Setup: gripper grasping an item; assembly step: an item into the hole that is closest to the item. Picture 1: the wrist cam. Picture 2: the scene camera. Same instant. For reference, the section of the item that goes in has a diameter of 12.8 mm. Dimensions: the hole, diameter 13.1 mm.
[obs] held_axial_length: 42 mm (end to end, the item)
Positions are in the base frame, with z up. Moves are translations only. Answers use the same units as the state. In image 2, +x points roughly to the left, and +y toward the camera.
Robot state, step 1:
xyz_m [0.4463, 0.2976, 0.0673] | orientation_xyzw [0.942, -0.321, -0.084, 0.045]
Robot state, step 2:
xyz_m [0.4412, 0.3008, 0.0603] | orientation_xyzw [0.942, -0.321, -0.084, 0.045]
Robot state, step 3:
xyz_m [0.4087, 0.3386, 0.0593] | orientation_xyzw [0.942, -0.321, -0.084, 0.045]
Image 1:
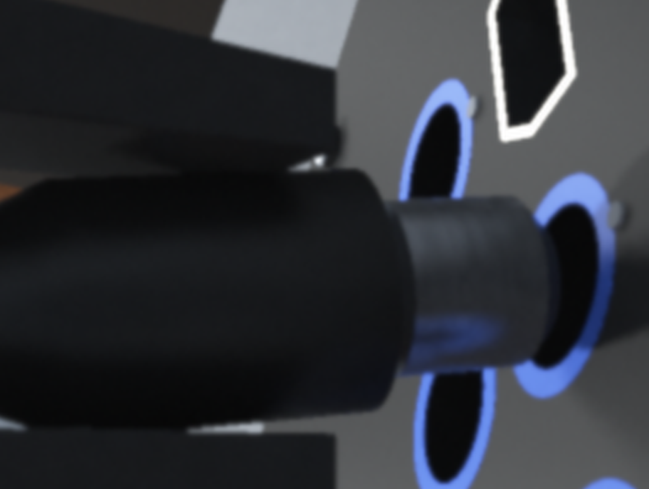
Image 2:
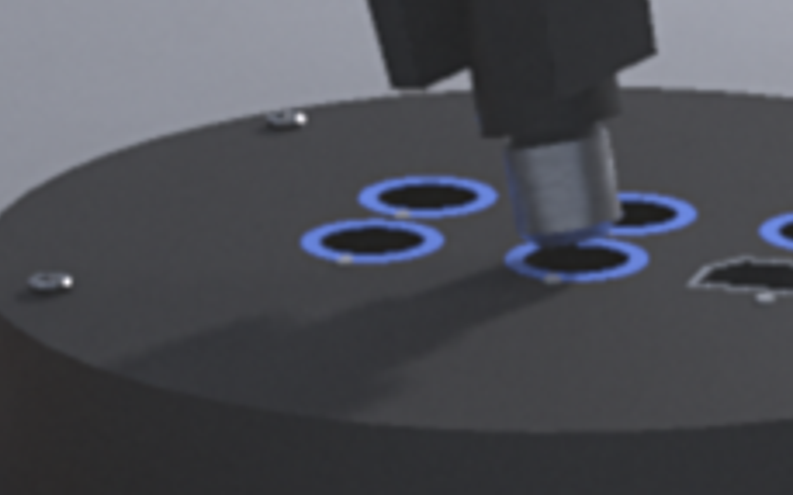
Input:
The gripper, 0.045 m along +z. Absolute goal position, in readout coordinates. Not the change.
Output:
[0.4087, 0.3386, 0.1043]

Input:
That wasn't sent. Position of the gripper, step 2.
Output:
[0.4412, 0.3008, 0.0603]

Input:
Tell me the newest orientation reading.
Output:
[0.942, -0.321, -0.084, 0.045]
